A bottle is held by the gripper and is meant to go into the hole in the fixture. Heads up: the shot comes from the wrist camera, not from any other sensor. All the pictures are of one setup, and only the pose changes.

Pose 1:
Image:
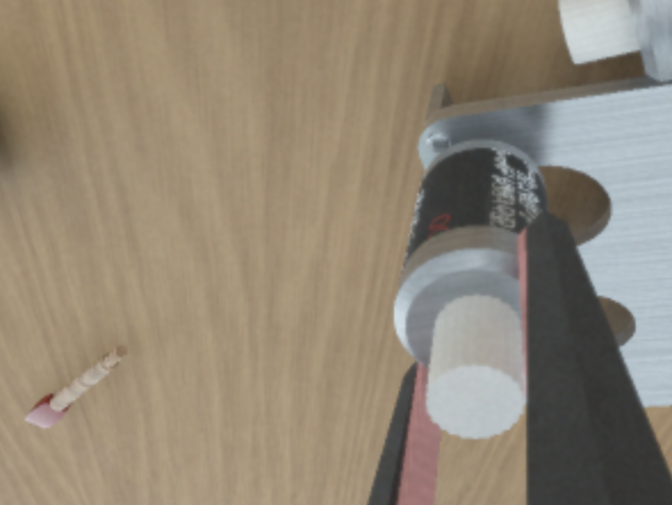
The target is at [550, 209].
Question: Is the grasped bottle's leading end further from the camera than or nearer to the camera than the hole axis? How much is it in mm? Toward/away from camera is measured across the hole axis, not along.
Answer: 10 mm nearer

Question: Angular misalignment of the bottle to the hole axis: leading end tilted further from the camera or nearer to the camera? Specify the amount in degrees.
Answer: 13° further

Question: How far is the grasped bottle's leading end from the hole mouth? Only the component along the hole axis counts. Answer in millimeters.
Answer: 4 mm

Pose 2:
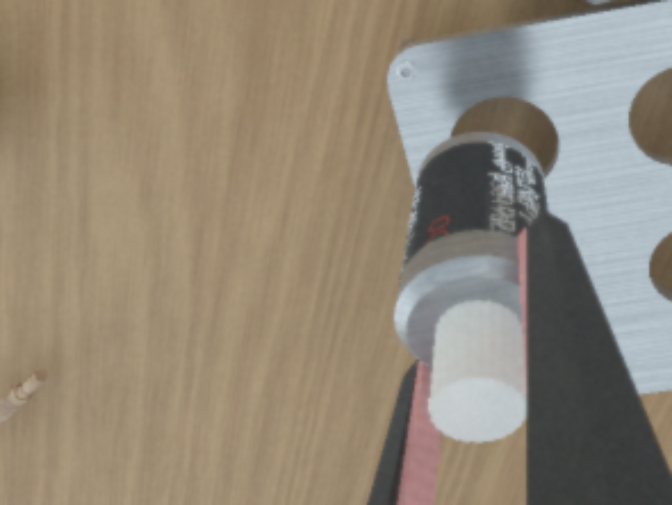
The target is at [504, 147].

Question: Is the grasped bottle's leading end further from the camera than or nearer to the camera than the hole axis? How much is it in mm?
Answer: 5 mm nearer

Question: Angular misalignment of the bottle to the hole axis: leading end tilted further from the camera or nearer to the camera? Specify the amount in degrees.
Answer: 5° nearer

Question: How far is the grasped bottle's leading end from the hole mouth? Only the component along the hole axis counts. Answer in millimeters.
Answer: 22 mm

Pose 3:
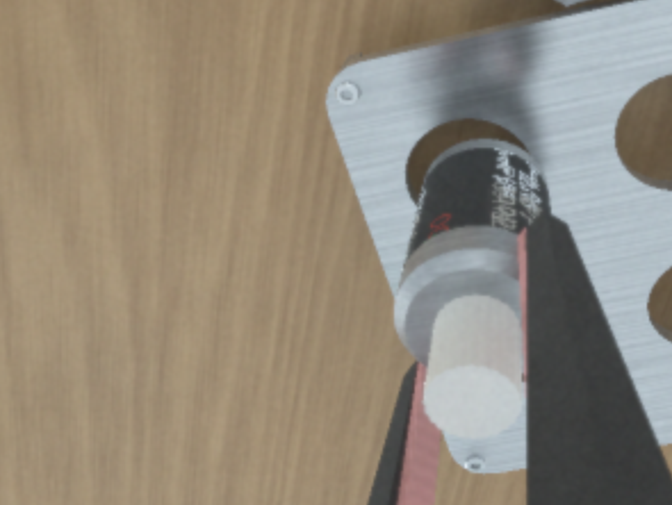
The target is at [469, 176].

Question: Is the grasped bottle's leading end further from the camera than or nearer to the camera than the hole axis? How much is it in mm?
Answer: 2 mm further

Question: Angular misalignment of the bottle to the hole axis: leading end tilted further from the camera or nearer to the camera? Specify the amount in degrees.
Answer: 0°

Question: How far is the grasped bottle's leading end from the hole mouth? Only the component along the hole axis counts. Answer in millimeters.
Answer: 1 mm

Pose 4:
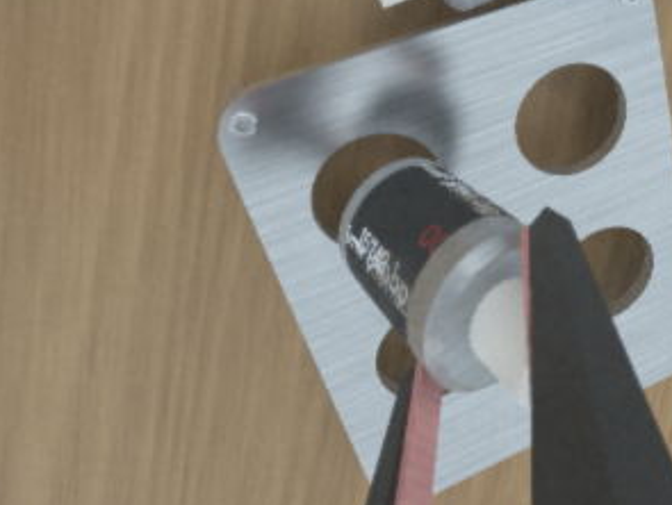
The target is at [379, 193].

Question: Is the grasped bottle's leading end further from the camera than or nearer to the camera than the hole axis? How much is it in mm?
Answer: 3 mm further

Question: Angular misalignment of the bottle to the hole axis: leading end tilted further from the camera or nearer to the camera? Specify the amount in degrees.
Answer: 0°

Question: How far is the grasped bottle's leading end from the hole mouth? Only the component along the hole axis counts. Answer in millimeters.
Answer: 5 mm

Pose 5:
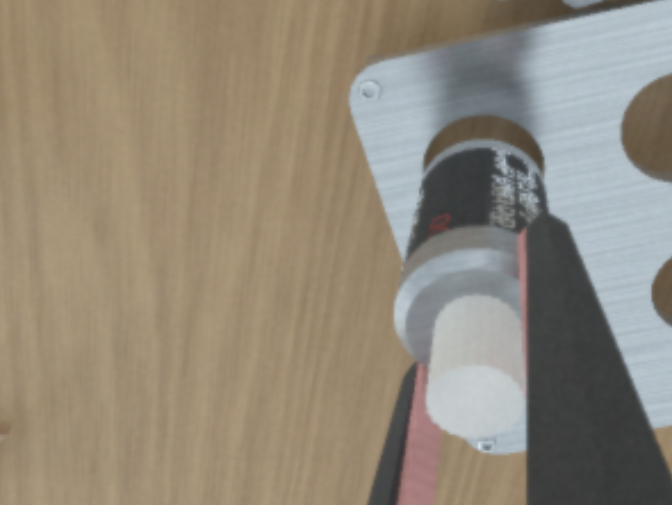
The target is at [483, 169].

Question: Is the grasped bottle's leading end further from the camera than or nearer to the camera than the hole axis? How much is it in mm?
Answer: 0 mm

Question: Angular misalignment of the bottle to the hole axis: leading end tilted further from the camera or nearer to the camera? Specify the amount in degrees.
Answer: 0°

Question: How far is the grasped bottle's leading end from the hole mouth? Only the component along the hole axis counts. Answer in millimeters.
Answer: 7 mm

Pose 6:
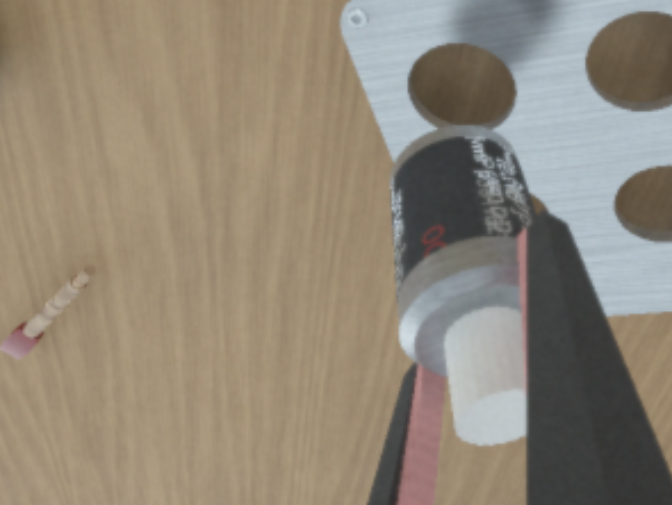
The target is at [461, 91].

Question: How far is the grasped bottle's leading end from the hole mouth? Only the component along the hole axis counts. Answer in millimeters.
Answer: 28 mm

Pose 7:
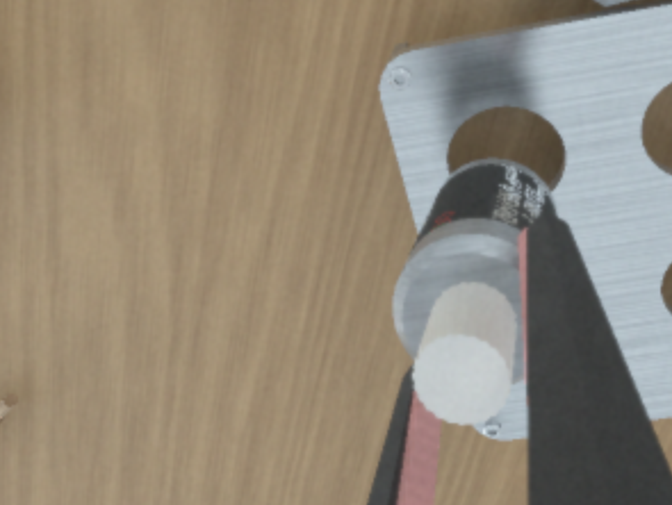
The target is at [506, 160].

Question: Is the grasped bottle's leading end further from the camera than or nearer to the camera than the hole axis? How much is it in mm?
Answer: 6 mm further

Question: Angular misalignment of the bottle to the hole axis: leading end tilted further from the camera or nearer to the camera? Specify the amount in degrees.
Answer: 11° further

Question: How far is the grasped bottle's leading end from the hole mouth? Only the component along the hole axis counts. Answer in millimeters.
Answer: 12 mm

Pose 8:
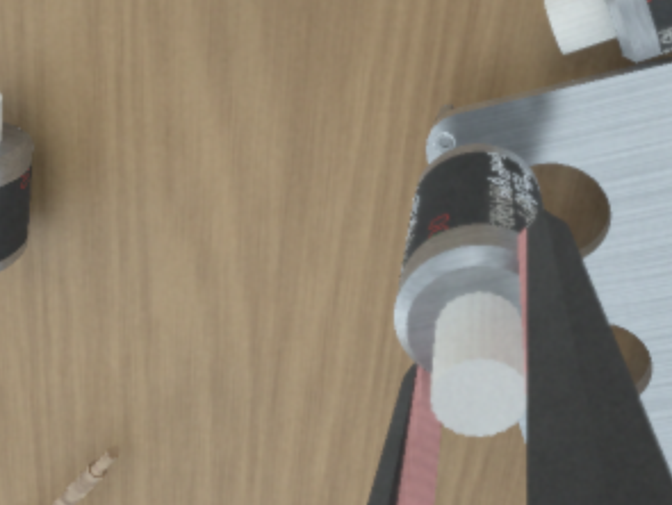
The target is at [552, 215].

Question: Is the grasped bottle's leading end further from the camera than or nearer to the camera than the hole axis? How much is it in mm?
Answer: 11 mm nearer

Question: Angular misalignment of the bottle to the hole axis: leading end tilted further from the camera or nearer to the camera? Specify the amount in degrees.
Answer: 0°

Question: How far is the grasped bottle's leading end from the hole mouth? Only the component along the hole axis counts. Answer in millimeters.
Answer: 12 mm
